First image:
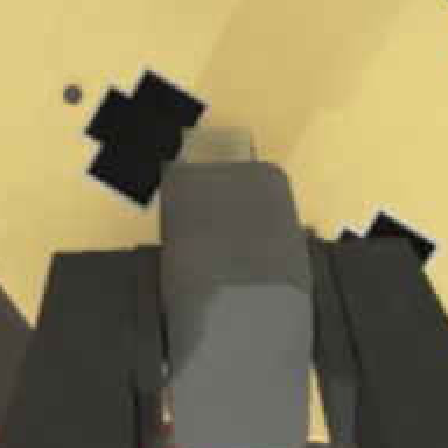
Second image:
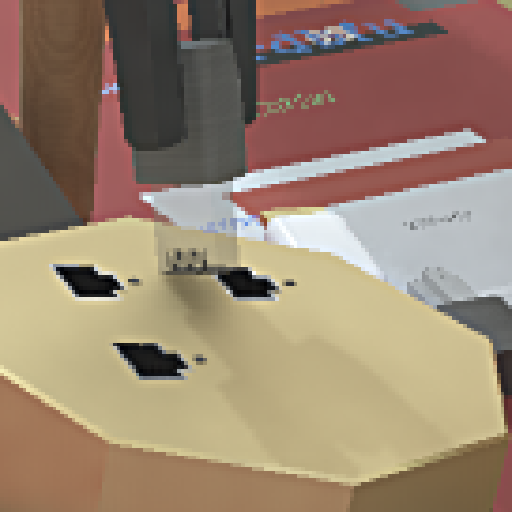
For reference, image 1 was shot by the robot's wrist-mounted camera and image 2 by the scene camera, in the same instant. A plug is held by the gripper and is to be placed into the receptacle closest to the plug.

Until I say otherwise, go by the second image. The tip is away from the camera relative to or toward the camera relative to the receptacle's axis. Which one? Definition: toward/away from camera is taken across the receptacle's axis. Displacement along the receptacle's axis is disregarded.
toward

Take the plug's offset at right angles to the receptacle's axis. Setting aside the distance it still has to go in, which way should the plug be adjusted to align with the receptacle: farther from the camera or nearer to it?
Farther

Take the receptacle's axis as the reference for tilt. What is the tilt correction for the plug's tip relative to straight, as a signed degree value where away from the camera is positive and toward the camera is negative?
+13°

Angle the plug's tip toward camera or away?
away

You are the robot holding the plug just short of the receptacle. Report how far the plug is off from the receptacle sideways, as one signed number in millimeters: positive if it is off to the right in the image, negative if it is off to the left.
-7.2 mm

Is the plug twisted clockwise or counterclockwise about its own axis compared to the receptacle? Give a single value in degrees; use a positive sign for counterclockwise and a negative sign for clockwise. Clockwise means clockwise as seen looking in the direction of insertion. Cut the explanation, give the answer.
33

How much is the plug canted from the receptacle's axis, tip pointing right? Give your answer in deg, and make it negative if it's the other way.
17

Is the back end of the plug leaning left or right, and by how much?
Left, 17°
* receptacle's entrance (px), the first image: (146, 139)
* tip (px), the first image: (217, 181)
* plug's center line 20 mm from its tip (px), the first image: (228, 273)
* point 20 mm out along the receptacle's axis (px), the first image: (152, 142)
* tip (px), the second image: (199, 271)
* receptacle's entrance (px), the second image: (242, 283)
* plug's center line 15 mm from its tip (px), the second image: (191, 179)
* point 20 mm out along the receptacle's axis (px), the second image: (265, 171)
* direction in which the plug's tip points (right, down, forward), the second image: [0.08, 0.98, 0.20]
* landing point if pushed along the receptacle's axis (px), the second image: (197, 283)
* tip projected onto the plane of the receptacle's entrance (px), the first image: (215, 179)
